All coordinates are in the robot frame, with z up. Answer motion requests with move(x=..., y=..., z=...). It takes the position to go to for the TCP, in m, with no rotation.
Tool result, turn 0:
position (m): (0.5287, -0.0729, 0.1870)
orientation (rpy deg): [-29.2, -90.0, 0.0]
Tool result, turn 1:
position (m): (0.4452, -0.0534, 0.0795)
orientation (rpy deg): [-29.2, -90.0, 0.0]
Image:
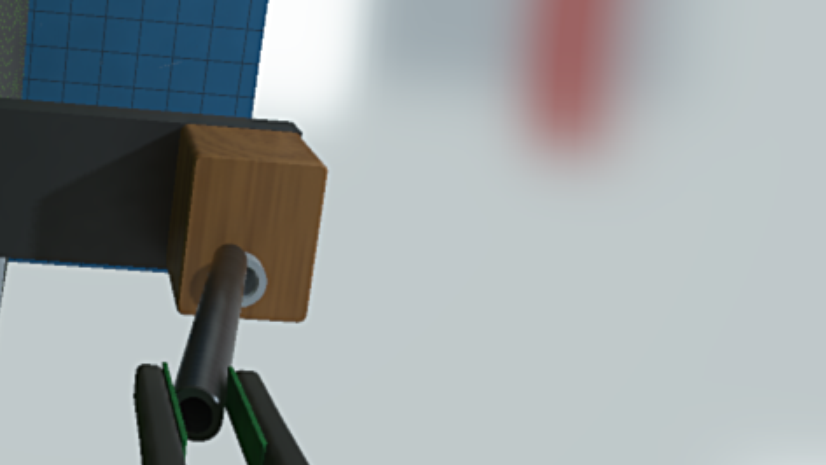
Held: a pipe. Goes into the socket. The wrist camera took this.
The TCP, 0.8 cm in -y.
move(x=0.4452, y=-0.0614, z=0.0795)

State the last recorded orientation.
[-29.2, -90.0, 0.0]

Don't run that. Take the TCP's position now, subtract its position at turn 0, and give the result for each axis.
(-0.0835, 0.0195, -0.1075)
